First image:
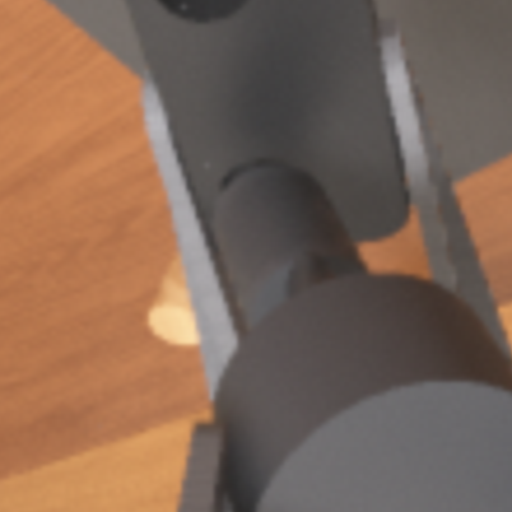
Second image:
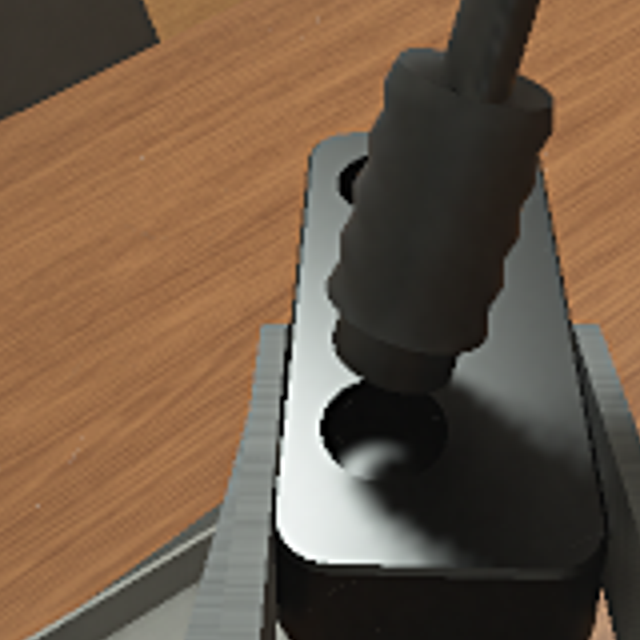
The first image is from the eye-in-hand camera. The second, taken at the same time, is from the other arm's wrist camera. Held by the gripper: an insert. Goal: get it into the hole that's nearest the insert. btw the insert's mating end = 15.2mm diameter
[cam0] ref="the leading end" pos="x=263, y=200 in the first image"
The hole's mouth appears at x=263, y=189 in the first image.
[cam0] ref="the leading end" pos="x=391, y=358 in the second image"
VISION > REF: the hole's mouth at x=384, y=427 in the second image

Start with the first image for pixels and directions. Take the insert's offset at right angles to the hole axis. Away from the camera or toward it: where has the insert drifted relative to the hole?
Toward it
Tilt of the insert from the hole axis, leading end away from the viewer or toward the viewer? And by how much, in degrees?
19 degrees away
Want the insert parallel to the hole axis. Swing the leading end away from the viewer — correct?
No
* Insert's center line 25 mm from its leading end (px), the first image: x=296, y=272
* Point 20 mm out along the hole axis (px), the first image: x=265, y=276
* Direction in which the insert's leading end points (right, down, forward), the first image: [-0.24, -0.33, 0.91]
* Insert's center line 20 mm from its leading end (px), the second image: x=436, y=208
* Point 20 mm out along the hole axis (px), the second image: x=385, y=303
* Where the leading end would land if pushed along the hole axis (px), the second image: x=390, y=398
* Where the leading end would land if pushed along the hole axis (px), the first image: x=262, y=172
